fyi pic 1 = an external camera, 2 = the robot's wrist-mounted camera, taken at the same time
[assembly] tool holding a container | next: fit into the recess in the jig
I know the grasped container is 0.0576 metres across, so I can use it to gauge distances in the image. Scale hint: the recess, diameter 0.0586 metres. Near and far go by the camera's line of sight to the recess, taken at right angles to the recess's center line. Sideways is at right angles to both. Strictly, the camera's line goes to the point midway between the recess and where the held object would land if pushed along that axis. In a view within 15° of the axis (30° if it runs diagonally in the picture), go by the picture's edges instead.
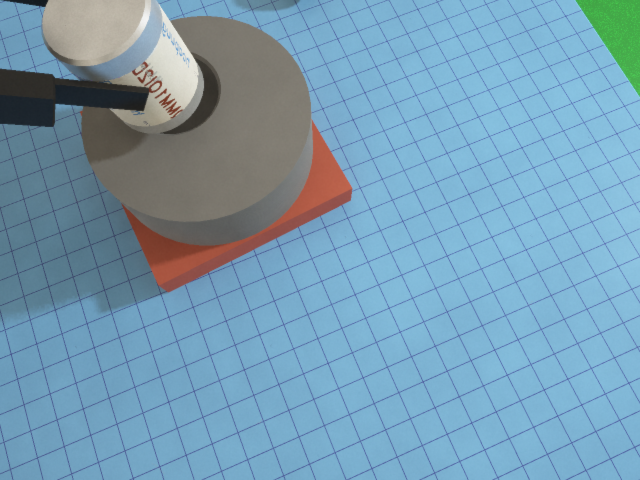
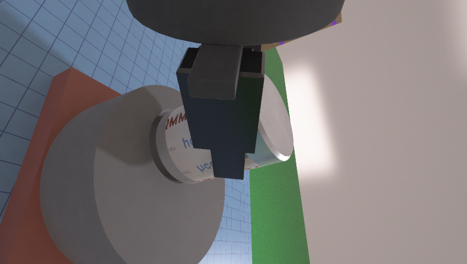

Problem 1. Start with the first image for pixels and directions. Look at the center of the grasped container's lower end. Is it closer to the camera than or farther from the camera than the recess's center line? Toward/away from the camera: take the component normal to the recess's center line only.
Closer
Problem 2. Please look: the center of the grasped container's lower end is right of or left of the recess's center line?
Left
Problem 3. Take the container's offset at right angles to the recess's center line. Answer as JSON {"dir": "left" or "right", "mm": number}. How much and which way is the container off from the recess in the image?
{"dir": "left", "mm": 7}
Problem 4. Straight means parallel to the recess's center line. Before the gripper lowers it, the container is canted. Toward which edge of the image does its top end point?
Left
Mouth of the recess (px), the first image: (172, 91)
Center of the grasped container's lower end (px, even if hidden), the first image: (160, 92)
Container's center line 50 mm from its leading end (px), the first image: (120, 43)
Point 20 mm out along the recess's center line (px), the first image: (163, 73)
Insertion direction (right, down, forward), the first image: [0.01, 0.28, 0.96]
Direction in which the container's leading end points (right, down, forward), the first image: [0.15, 0.26, 0.95]
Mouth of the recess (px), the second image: (178, 145)
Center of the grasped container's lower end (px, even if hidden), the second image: (185, 146)
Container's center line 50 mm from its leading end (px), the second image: (239, 126)
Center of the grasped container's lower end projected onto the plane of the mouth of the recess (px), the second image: (171, 149)
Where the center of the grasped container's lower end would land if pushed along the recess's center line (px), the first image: (166, 103)
